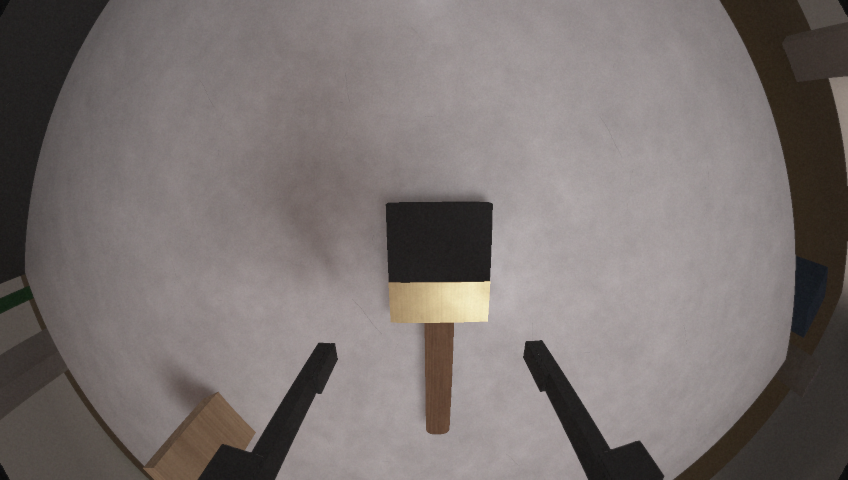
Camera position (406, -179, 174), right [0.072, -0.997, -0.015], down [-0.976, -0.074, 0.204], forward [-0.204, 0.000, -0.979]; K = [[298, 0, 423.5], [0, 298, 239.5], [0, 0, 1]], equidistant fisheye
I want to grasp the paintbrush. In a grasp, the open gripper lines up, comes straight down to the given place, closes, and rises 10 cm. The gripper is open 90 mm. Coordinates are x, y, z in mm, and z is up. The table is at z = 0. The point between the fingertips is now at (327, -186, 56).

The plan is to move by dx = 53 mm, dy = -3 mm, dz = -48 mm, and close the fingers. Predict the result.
It's held firmly, and lifts cleanly.
